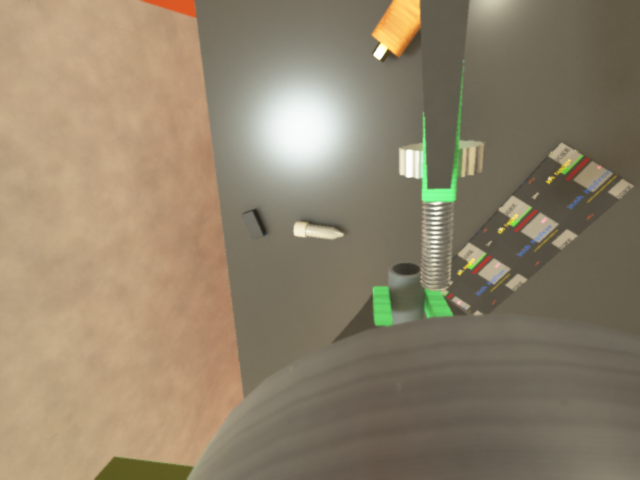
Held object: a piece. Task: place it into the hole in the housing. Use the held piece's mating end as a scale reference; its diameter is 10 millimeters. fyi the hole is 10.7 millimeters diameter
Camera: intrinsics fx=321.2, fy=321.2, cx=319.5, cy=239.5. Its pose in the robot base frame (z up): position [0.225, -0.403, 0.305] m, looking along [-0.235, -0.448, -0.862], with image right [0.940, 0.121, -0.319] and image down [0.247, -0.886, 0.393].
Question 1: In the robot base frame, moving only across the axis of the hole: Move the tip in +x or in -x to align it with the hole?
-x
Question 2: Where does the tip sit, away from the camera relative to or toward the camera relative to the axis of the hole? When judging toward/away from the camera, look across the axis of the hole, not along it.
Toward
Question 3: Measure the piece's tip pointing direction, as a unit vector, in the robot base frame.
[0.23, -0.97, 0.03]
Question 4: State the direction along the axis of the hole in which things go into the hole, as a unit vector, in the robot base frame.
[0.24, -0.97, 0.03]
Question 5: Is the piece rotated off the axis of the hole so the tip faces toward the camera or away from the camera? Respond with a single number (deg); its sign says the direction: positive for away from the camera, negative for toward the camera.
0
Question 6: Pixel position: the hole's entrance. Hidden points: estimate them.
(406,268)
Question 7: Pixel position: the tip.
(435,284)
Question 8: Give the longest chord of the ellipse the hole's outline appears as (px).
28 px
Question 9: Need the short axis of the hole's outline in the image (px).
12 px
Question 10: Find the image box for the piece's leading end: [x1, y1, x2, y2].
[420, 278, 449, 291]
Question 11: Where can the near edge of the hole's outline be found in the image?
(405,275)
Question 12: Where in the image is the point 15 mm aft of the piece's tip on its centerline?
(436,244)
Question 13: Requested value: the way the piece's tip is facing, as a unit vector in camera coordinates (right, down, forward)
[0.09, 0.93, 0.36]
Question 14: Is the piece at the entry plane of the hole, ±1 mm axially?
Yes
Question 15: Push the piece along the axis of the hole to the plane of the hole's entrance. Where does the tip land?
(435,284)
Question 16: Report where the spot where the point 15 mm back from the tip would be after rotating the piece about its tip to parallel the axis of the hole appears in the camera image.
(436,244)
